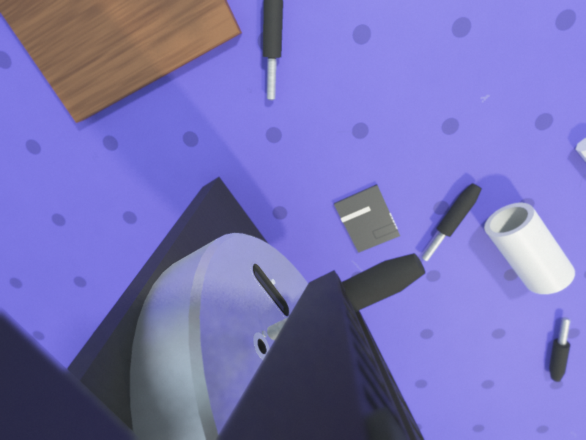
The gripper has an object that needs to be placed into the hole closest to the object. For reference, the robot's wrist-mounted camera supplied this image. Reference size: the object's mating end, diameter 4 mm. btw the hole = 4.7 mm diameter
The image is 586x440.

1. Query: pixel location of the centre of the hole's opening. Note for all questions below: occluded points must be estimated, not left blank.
(261, 346)
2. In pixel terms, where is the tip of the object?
(270, 333)
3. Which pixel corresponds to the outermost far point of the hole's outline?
(265, 344)
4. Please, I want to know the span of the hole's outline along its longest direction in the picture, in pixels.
17 px
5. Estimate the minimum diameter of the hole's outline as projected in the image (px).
8 px
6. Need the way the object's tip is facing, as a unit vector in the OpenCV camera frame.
[-0.77, 0.48, 0.41]
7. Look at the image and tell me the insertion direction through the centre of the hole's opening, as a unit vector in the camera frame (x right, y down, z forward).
[-0.84, 0.47, 0.28]
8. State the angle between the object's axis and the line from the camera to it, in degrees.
55.6 degrees
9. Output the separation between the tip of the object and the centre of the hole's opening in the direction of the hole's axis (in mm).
5 mm
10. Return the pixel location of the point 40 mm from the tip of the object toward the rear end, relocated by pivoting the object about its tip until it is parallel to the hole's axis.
(400, 273)
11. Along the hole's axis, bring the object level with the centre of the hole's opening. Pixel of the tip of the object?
(256, 340)
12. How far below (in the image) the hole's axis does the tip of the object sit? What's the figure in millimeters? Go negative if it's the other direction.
-2
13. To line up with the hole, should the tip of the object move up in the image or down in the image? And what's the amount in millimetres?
down, 2 mm
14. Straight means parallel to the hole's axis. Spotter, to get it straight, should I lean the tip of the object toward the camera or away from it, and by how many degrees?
Toward the camera, 8.5°
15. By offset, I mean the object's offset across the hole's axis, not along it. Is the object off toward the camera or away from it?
toward
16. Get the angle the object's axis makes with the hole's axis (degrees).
8.5 degrees
